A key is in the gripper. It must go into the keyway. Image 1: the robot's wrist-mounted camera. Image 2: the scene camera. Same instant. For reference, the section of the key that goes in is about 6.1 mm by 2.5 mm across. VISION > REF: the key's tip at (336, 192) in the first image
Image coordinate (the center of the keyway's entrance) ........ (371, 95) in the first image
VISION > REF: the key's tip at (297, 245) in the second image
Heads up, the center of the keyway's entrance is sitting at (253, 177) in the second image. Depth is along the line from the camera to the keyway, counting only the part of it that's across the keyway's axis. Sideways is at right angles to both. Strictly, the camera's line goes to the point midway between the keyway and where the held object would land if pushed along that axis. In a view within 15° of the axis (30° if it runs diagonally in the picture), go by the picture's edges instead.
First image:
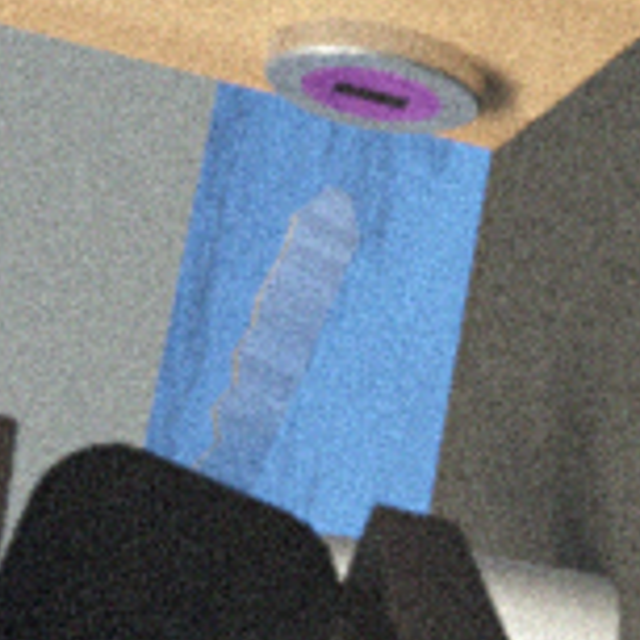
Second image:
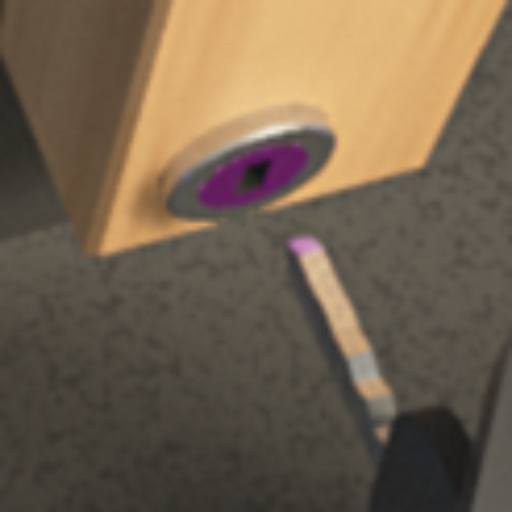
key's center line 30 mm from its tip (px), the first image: (195, 526)

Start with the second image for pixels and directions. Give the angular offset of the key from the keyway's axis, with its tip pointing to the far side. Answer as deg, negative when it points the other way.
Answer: 11

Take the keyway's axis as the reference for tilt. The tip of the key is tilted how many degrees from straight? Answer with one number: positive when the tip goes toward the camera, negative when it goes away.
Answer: -11°
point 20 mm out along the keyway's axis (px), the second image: (331, 348)
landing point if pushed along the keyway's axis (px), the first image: (358, 88)

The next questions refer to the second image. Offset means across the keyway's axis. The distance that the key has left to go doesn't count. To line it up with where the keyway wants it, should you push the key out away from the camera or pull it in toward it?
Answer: Push out

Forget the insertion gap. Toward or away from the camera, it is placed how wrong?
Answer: Too much toward the camera
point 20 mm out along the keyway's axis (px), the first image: (324, 326)
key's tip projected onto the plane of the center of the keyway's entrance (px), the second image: (262, 168)
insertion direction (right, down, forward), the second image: [-0.29, -0.84, 0.46]
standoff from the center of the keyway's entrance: 9.0 mm

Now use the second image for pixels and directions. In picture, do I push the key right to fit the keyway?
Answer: No

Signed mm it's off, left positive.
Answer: -1.2 mm
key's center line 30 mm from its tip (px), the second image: (413, 495)

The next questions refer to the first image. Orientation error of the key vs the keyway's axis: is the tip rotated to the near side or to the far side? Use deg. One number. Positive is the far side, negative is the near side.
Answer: -2

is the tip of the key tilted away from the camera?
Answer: no

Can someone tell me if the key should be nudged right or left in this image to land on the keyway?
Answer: It should be nudged right.

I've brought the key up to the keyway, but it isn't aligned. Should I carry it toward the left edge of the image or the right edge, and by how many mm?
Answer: The right edge, 1.2 mm
